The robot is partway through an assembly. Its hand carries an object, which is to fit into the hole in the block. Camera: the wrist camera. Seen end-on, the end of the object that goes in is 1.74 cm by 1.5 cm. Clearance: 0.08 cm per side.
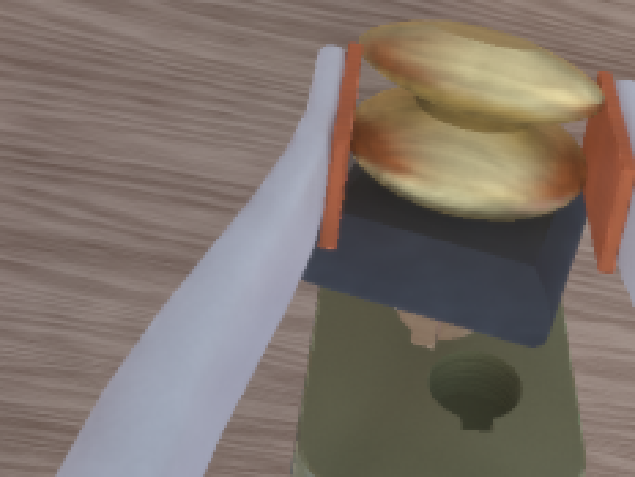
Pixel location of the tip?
(439, 310)
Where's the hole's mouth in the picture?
(475, 384)
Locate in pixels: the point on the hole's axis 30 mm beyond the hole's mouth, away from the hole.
(502, 240)
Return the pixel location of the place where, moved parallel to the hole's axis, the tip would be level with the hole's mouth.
(426, 390)
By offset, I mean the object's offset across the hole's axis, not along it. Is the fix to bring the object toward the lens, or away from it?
Away from the lens, 3.6 mm.
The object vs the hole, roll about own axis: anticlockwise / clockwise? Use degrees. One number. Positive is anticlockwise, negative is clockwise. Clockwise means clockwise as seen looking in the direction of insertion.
-17
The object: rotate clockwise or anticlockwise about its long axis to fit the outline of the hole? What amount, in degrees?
17° anticlockwise
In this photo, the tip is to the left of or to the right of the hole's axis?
left
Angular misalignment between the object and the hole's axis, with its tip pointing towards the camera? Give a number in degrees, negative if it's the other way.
0
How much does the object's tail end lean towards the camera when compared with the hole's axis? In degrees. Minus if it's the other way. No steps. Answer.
0
